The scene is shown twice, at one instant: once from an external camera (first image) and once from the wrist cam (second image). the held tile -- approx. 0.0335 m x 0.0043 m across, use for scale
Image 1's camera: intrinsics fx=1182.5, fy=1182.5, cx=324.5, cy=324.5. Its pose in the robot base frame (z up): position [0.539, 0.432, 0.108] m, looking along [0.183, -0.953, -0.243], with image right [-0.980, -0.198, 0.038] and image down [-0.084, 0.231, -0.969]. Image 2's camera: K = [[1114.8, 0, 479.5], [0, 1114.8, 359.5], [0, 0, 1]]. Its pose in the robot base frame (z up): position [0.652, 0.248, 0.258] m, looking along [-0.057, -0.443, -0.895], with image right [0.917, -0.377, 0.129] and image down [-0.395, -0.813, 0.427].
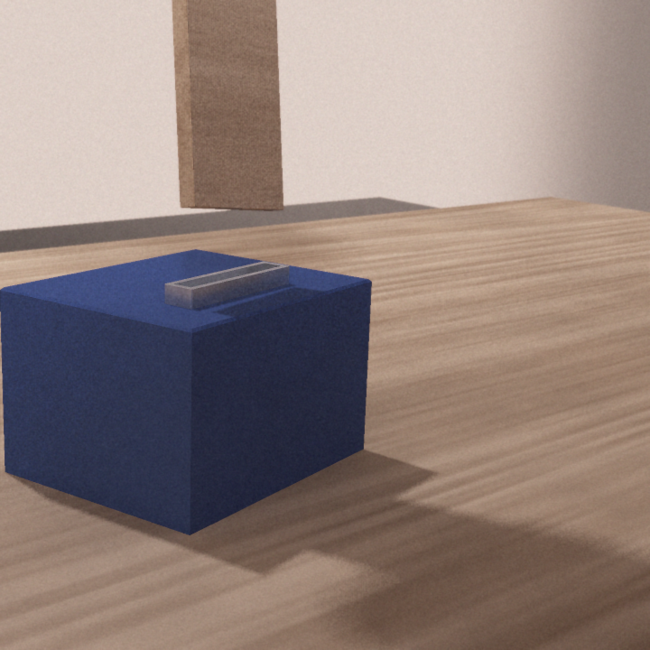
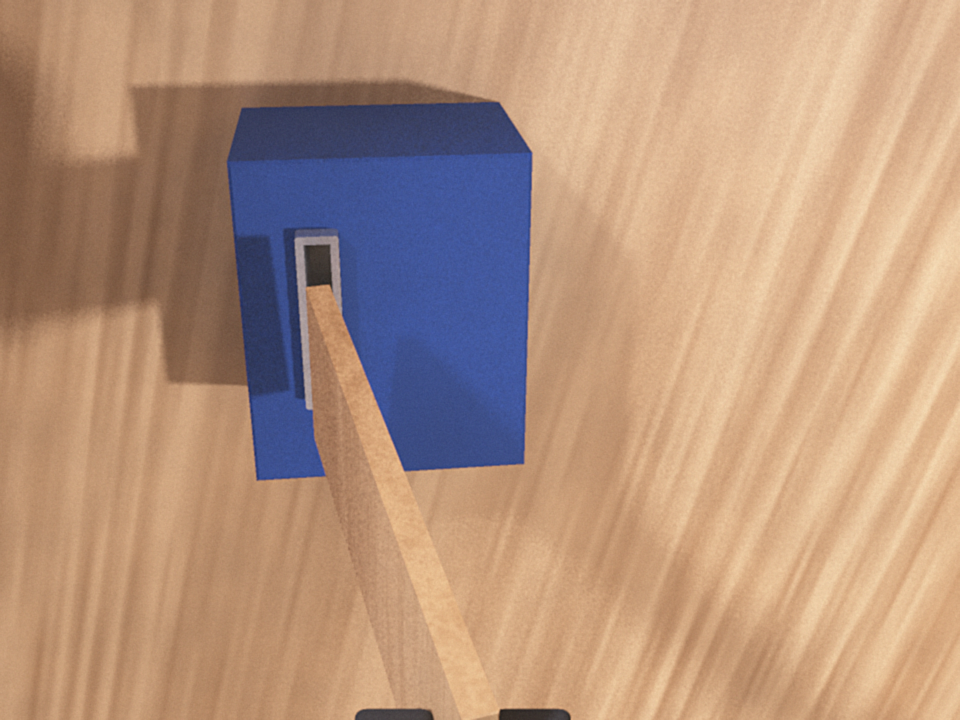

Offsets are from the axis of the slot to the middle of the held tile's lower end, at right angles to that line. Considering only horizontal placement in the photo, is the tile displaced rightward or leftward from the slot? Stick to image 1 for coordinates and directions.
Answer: It's displaced rightward.

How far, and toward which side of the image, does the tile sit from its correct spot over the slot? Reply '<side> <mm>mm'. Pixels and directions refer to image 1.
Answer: right 0.7mm

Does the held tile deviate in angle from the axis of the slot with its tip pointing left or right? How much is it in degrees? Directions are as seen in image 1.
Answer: Right, 3°

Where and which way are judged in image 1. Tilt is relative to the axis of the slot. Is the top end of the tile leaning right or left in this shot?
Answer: Left.

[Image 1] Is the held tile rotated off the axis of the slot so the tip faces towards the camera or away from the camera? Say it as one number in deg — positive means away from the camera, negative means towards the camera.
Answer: -12

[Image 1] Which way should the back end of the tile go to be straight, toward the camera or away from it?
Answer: Toward the camera, by 12°.

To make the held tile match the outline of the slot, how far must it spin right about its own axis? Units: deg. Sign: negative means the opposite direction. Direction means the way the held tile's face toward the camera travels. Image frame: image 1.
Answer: 0

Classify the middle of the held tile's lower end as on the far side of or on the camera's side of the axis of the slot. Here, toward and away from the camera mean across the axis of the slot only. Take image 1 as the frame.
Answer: Far side

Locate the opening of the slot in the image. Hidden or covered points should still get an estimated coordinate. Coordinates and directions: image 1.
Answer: (229, 274)

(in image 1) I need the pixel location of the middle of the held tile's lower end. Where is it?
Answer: (234, 209)

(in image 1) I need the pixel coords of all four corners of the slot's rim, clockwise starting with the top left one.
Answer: (173, 283), (264, 263), (281, 265), (191, 287)

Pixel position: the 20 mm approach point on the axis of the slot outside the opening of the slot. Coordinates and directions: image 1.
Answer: (231, 190)

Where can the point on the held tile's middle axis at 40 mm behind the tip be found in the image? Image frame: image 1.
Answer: (227, 36)

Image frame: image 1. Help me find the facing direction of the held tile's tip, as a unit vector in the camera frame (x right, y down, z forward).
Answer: [0.03, 1.00, 0.05]

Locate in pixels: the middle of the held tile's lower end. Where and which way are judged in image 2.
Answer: (321, 363)

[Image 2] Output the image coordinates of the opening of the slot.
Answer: (321, 325)

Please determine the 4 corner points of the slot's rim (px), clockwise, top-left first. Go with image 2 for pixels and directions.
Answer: (303, 245), (330, 244), (338, 401), (313, 402)

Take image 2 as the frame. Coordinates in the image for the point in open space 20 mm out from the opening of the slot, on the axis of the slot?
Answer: (321, 369)

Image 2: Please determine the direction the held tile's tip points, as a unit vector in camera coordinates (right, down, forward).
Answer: [-0.29, -0.52, 0.80]

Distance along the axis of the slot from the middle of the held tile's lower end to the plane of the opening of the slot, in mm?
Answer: 15.5 mm

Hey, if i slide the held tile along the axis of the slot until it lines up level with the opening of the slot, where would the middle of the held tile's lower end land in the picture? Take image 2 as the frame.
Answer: (321, 330)

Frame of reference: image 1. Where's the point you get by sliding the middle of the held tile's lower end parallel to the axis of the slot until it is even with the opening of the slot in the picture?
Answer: (233, 274)

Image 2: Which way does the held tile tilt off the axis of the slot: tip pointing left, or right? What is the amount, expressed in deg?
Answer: Left, 10°

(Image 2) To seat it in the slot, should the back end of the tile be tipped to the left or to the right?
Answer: left
